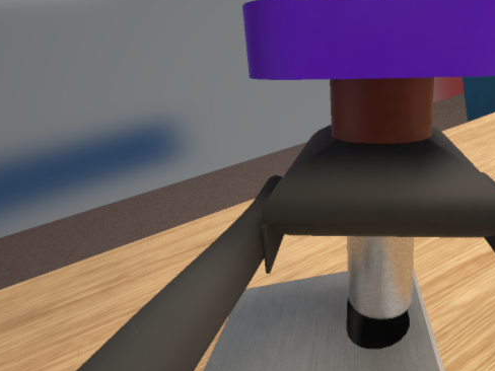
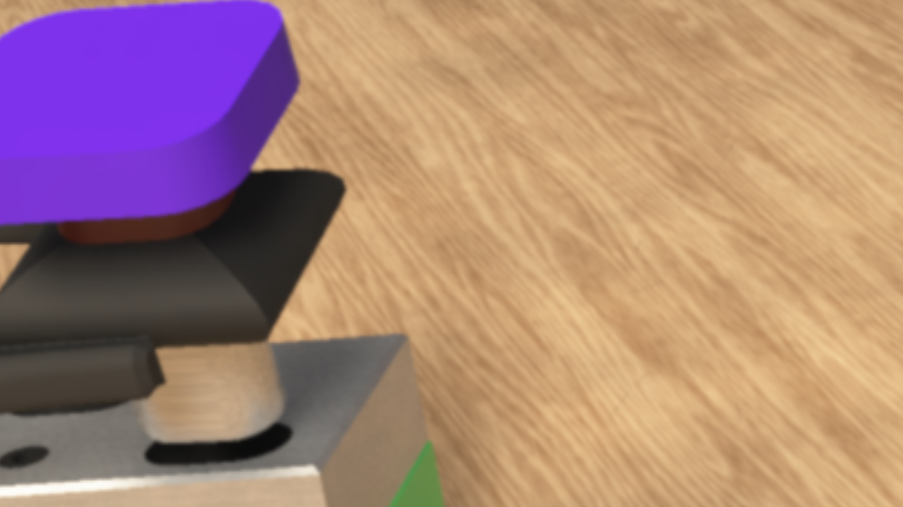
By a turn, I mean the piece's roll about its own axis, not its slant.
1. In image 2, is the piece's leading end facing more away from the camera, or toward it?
away
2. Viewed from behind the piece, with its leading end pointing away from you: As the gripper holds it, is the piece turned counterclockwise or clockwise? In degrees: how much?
3° clockwise
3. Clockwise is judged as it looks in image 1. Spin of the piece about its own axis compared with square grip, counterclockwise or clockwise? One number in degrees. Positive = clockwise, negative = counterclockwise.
3
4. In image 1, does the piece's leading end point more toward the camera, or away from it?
away
